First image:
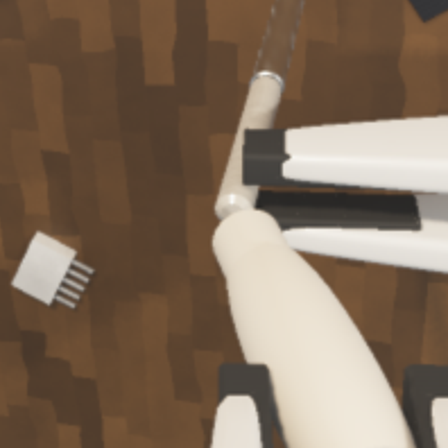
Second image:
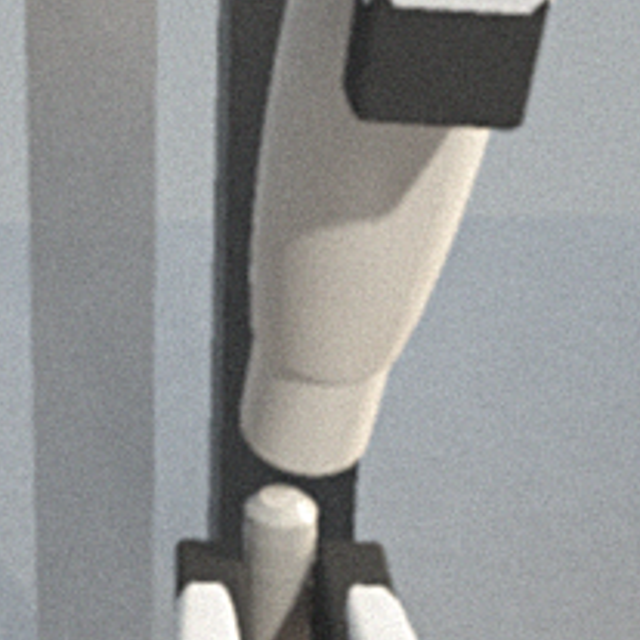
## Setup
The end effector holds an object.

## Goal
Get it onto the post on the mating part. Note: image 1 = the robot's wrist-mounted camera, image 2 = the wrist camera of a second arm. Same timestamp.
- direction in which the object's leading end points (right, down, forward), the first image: [-0.17, -0.41, 0.90]
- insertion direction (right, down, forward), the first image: [0.21, -0.48, 0.85]

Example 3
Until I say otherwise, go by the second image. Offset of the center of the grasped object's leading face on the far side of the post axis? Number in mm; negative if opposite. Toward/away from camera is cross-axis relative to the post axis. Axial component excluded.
-4.4

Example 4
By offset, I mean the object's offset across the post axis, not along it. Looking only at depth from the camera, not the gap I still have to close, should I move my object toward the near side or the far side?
Toward the far side.
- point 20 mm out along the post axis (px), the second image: (289, 346)

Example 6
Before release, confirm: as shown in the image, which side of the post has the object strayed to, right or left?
Right

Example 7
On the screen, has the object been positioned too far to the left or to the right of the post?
It has been positioned too far to the right.
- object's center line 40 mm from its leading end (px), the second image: (367, 154)
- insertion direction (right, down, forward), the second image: [0.01, 0.94, 0.35]
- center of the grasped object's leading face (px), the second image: (303, 426)
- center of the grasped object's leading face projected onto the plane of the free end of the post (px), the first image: (253, 209)
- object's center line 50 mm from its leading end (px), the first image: (319, 382)
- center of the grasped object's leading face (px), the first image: (246, 239)

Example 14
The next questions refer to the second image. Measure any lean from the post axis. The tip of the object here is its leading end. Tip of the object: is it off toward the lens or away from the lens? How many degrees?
Away from the lens, 21°

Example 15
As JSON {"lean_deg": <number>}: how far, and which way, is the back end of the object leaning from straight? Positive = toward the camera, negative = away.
{"lean_deg": 21}
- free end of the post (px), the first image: (232, 213)
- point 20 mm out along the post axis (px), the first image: (219, 264)
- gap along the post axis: 11.9 mm
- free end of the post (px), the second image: (281, 497)
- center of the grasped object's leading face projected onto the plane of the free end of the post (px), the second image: (298, 516)

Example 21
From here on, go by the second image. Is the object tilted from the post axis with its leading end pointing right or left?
left

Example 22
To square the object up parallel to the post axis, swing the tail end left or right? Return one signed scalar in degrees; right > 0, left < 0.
-6

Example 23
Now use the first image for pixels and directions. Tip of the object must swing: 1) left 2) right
2
